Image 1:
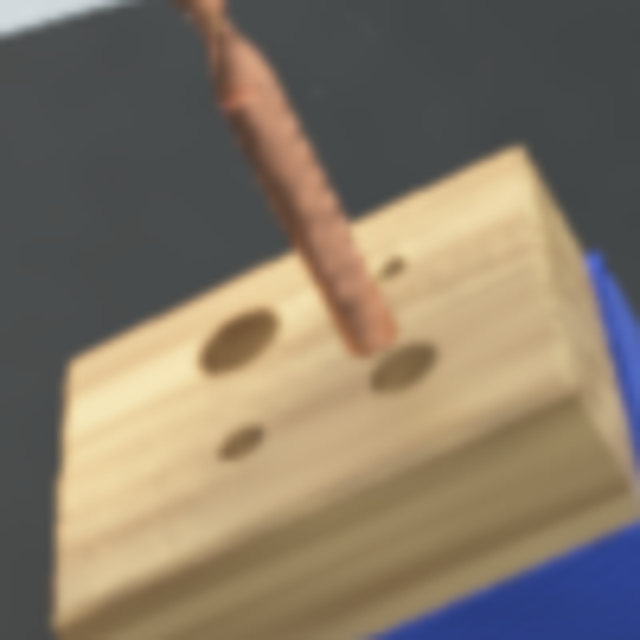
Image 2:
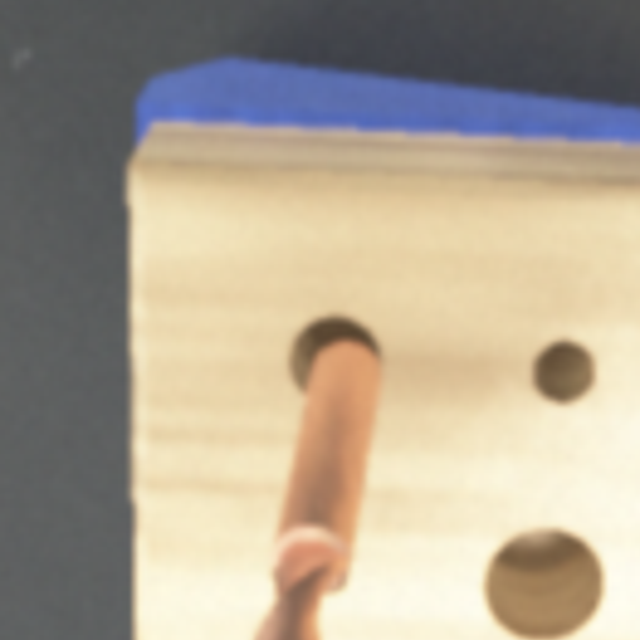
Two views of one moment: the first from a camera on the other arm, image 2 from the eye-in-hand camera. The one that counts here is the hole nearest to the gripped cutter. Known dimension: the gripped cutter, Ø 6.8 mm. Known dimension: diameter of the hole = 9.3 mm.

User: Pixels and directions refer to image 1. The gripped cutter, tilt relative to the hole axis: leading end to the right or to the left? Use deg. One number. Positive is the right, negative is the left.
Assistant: -5
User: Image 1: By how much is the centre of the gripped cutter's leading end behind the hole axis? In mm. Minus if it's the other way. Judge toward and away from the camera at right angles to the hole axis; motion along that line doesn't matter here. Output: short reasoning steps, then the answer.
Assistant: Image 1: leading end at (375, 345), hole at (403, 367)
Image 2: leading end at (347, 372), hole at (335, 362)
Let g be the gap along the axis, d the offset away from image 1's camera, and s the offset to the right in image 1
s ≈ -1.4 mm
In image 1 it looks 4.1 mm out along the axis: 0.85 g + 0.53 d = 4.1
In image 2 it looks 0.8 mm out along the axis: 0.29 g + 0.91 d + 0.3 s = 0.8
Solving: g = 5.0 mm, d = -0.2 mm
So: -0.2
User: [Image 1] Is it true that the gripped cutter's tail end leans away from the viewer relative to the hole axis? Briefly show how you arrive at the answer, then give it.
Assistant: If it were straight, the gripped cutter would be seen about 59° from end-on
It's seen about 67° from end-on
Its tail end leans 67 - 59 = 8° away from the viewer, so its leading end points toward the viewer
So: Yes
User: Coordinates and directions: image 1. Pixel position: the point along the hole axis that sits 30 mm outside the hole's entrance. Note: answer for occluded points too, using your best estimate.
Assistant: (285, 181)
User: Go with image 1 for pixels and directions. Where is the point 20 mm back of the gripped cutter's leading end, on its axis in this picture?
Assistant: (304, 205)
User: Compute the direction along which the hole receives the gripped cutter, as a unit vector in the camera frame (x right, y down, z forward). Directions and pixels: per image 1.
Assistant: [0.46, 0.65, 0.60]
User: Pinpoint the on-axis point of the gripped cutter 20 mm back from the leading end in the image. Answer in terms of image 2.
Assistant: (328, 473)
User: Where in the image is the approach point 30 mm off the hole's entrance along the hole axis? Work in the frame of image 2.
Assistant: (325, 464)
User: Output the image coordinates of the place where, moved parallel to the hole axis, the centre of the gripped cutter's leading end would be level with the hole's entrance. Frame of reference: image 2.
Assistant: (349, 357)
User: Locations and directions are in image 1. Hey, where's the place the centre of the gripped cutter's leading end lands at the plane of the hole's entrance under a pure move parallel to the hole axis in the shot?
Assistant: (394, 374)
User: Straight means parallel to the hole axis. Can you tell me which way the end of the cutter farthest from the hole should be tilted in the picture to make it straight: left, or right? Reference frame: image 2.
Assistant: Right
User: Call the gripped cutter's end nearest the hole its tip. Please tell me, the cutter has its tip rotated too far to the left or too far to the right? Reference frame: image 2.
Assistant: Too far to the right.
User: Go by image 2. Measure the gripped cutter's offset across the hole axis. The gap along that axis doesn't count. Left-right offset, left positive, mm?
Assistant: -1.3 mm
